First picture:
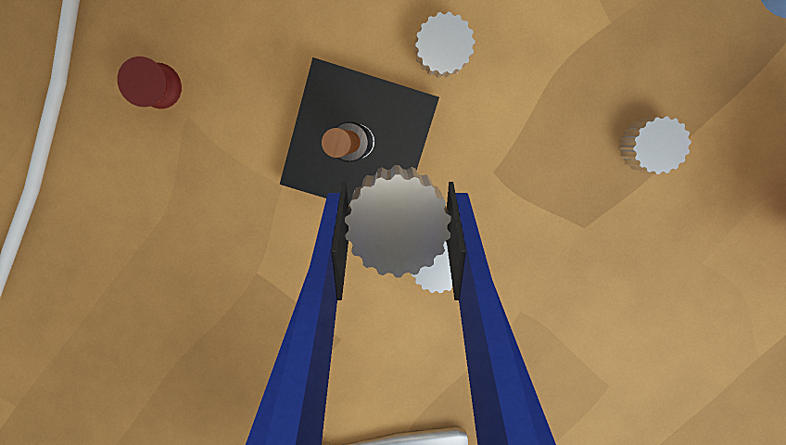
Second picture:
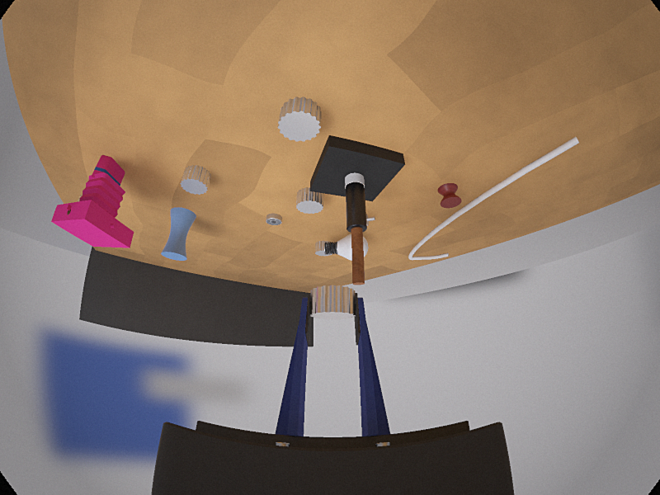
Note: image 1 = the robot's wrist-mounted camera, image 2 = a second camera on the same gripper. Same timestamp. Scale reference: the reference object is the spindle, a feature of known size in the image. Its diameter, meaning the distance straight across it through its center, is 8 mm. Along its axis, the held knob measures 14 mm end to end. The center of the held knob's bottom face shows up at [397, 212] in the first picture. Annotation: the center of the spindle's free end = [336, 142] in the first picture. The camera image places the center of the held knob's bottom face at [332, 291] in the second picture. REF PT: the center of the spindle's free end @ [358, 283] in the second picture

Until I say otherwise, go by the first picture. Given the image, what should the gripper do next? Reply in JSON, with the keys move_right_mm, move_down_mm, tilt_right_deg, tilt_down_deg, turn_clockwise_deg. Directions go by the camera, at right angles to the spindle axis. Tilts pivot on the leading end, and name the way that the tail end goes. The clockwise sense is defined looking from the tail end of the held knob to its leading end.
{"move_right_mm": -16.6, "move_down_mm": -17.9, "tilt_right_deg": 0, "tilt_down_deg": -6, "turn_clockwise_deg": 0}

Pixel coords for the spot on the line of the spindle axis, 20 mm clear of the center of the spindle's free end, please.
[325, 143]

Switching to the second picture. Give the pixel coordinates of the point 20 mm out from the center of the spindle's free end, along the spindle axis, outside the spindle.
[359, 314]

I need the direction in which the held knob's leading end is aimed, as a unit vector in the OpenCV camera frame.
[0.01, -0.90, 0.44]

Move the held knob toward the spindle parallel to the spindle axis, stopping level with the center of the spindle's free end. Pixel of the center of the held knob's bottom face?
[332, 277]

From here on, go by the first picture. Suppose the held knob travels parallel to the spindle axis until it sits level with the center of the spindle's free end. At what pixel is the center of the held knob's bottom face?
[396, 207]

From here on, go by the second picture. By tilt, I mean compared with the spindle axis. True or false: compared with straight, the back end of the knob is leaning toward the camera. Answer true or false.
true
